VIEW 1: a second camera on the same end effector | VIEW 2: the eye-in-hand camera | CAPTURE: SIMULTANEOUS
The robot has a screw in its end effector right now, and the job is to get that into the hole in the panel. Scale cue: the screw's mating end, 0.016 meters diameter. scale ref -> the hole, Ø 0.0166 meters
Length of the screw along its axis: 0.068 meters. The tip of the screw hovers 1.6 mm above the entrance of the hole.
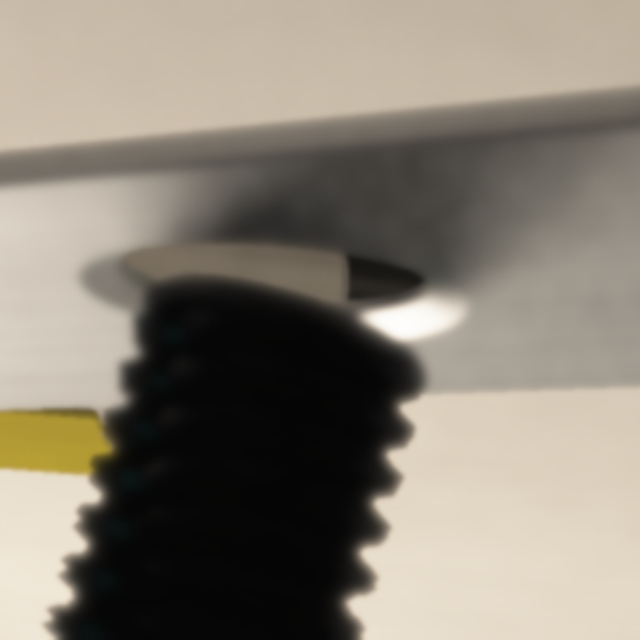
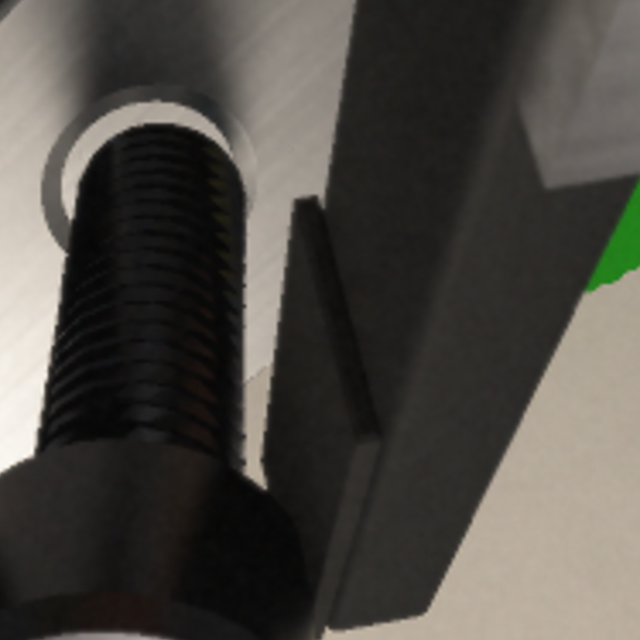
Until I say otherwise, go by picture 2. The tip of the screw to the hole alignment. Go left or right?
left
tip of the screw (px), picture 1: (285, 328)
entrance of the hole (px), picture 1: (271, 294)
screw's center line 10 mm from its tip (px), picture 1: (234, 514)
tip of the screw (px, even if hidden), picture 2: (162, 197)
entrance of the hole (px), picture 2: (150, 189)
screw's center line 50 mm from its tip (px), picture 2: (130, 559)
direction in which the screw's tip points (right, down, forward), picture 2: [0.04, -0.67, 0.74]
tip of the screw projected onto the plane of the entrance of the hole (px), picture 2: (159, 188)
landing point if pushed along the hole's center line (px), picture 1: (287, 297)

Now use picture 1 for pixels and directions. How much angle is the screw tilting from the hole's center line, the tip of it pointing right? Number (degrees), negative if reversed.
11.7

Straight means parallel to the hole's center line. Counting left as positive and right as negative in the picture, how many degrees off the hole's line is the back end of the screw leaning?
11.7°

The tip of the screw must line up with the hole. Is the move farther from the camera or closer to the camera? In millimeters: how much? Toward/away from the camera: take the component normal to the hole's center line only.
closer, 0.2 mm

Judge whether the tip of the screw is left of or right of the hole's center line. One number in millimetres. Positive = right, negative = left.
0.8

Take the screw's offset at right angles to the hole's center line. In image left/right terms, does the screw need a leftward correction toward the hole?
Yes
